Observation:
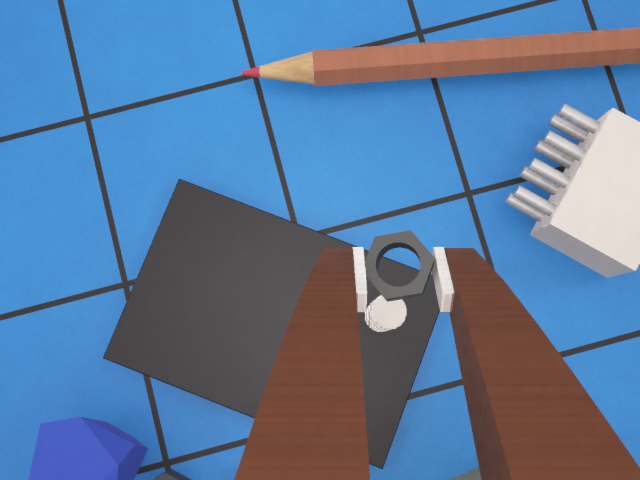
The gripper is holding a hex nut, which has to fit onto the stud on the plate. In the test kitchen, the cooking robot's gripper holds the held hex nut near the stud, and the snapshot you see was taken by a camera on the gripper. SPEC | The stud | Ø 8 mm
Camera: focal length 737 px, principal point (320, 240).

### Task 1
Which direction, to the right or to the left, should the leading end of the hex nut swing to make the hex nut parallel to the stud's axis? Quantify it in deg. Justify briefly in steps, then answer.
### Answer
Leading end at (399, 268)
10 mm back along its center line: (397, 262)
If it were straight, that would be at (405, 263)
The difference has a component of 7.9 px to the left
At about 5.11 px/mm, that's 7.9 / 5.11 = 1.5 mm
Its rear end leans asin(1.5 / 10) = 9° that way, so its leading end points to the right
Answer: 9° left
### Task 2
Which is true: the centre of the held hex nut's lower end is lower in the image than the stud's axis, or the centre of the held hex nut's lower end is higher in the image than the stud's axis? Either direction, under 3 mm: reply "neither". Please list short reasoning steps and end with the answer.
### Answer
Leading end at (399, 268), stud at (389, 311)
Gap along the axis ≈ 8.4 mm
Pushed straight on, it lands at (395, 272)
Its miss has a component of 38.4 px toward the top of the picture
Scale that way ≈ 4.56 px/mm
Offset = 38.4 / 4.56 = 8.4 mm
Answer: Higher
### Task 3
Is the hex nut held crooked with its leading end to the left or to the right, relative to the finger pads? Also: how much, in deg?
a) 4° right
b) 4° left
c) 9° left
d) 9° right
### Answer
d
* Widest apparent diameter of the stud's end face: 35 px
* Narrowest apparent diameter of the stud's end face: 35 px
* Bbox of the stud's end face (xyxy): [371, 293, 406, 328]
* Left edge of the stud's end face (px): (371, 311)
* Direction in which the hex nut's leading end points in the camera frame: [0.15, 0.17, 0.97]
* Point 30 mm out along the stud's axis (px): (404, 302)
